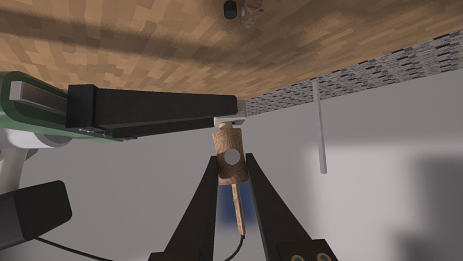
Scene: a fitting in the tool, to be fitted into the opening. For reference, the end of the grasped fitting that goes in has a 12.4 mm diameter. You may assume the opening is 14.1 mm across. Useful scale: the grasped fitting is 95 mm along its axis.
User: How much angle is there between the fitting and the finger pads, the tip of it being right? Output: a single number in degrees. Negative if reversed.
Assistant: -5
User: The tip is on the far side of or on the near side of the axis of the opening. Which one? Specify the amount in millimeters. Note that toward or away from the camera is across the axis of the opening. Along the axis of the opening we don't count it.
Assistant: Can't tell exactly from this view: somewhere between 13 mm to the near side and 8 mm to the far side. I'd look again from closer, or from another side.
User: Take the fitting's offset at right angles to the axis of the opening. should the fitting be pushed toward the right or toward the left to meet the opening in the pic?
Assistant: toward the right
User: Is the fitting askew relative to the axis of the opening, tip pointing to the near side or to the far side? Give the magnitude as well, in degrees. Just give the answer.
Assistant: 0°
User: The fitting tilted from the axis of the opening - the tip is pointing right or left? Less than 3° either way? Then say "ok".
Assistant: left
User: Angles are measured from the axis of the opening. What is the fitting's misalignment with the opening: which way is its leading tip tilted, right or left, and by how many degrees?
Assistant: Left, 5 degrees
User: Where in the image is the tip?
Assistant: (225, 123)
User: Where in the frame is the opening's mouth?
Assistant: (227, 123)
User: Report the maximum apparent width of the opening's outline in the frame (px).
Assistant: 15
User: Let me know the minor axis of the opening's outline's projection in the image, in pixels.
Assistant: 3
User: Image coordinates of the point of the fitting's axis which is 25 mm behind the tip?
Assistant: (229, 150)
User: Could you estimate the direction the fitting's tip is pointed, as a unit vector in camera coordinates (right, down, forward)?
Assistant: [-0.16, -0.98, 0.15]
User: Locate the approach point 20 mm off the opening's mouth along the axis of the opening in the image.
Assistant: (229, 144)
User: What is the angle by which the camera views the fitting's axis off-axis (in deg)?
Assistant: 79
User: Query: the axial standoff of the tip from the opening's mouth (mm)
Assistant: 1
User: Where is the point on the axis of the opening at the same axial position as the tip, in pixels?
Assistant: (227, 124)
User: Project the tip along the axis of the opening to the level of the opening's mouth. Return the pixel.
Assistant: (225, 122)
